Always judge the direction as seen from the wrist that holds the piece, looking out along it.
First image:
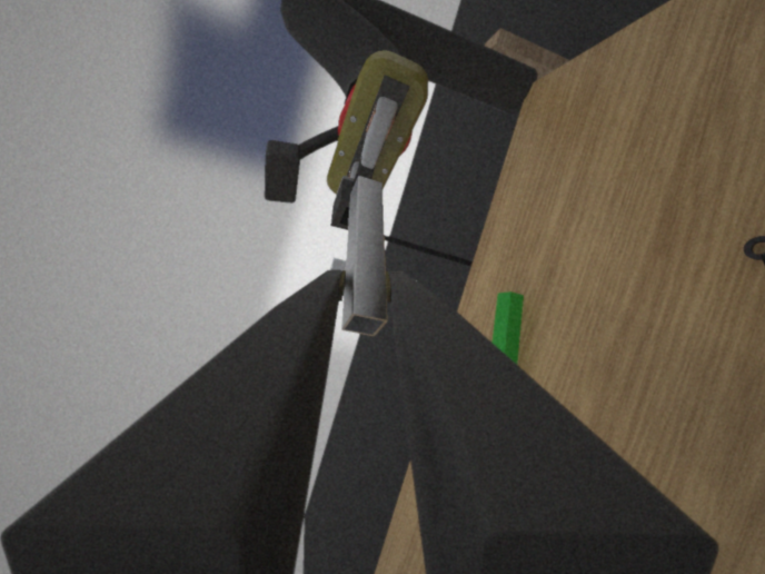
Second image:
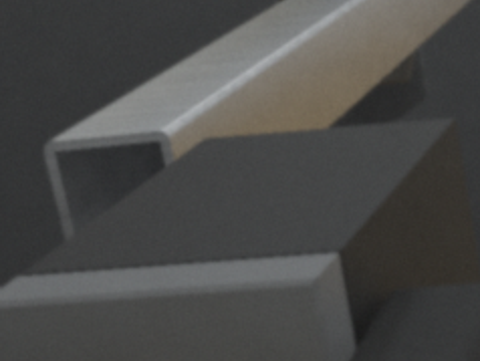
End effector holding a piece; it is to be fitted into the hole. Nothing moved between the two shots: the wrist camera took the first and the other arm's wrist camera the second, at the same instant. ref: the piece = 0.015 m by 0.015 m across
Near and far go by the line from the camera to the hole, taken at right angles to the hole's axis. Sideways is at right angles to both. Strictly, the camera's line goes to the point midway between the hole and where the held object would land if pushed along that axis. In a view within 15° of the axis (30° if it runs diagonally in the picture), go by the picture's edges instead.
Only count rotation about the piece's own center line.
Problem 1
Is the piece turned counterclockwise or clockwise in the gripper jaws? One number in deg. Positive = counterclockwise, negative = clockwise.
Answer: -20.1
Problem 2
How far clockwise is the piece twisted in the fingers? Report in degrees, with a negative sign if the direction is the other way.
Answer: +20.1
